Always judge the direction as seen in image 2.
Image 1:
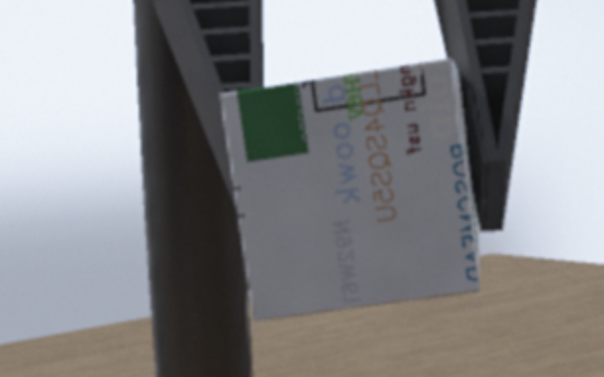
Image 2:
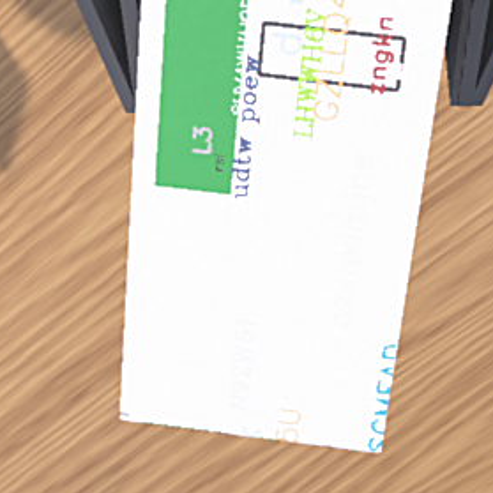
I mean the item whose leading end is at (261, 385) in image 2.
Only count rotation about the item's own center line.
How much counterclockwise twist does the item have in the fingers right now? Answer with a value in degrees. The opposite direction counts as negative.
-5

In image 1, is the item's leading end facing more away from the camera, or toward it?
toward
